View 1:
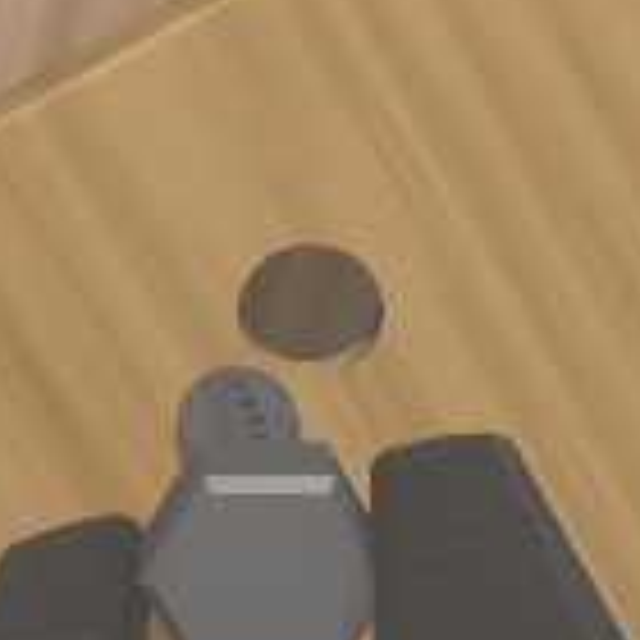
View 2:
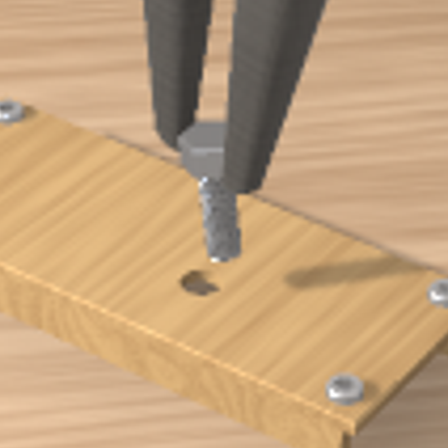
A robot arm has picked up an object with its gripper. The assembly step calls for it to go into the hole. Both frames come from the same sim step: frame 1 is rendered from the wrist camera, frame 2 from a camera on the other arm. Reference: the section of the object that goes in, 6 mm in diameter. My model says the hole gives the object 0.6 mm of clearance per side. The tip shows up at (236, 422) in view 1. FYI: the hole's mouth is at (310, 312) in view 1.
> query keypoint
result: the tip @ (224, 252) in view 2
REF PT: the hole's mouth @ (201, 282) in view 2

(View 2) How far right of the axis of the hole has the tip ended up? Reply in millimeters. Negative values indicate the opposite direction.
3.8
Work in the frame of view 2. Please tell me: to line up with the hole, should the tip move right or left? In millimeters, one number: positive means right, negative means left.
-3.8
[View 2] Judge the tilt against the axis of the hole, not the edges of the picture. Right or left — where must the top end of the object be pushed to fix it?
It must be pushed to the right.
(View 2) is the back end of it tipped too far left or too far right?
left
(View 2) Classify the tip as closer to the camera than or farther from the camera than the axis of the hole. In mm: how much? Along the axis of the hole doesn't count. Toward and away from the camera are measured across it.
Closer, 2.3 mm
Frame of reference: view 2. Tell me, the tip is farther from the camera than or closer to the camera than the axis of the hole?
Closer
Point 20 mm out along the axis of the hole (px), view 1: (324, 477)
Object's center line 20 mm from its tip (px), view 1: (263, 561)
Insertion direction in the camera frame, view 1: [0.01, -0.43, 0.90]
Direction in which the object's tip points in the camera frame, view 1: [-0.04, -0.33, 0.94]
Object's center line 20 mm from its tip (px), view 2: (212, 151)
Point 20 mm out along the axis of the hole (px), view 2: (202, 183)
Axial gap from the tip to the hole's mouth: 8.0 mm
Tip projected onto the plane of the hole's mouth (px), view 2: (223, 290)
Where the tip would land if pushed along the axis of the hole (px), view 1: (234, 358)
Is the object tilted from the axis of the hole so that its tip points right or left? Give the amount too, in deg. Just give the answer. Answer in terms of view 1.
Left, 3 degrees
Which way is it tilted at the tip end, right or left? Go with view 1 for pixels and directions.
left
